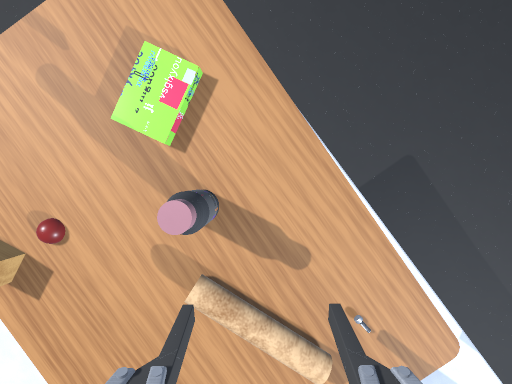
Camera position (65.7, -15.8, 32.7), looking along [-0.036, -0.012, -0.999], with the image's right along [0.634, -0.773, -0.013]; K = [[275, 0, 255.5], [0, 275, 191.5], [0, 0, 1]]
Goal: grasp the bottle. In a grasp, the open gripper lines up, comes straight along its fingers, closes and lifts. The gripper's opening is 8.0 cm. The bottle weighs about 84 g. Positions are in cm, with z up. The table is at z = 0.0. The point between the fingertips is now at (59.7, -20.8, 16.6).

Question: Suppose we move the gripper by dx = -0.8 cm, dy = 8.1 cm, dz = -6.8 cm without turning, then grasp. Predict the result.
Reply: It's held firmly, and lifts cleanly.
